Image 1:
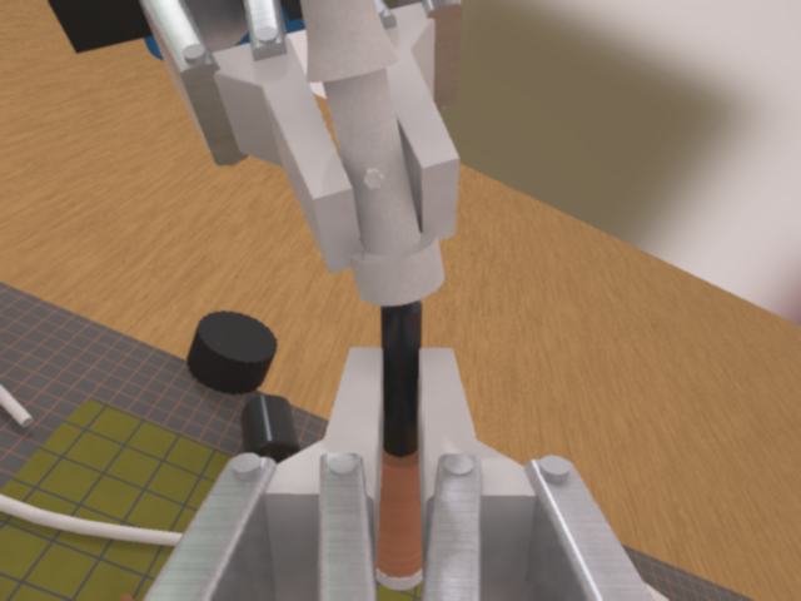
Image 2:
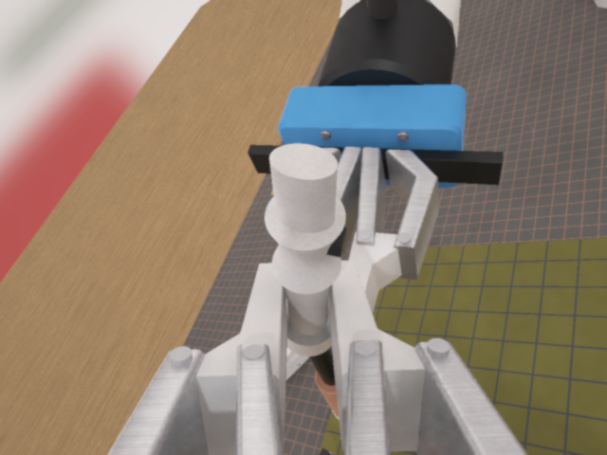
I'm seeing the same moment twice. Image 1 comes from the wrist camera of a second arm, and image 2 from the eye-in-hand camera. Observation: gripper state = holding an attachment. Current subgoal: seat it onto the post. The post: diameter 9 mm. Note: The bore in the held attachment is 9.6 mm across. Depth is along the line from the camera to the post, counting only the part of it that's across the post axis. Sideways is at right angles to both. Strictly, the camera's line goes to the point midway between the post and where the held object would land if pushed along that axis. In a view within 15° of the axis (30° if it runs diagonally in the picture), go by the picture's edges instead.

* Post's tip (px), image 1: [401, 298]
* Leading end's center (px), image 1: [401, 284]
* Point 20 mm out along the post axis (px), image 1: [402, 209]
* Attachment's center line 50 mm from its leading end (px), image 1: [344, 33]
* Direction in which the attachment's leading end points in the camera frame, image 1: [0.20, 0.86, 0.47]
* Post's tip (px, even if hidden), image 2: [310, 332]
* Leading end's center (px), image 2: [308, 328]
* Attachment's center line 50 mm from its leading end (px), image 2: [306, 249]
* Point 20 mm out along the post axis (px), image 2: [297, 305]
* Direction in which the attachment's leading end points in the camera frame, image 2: [0.02, 0.55, 0.84]
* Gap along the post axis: 3 mm
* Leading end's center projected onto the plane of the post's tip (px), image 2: [310, 332]
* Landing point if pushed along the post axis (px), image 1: [401, 298]
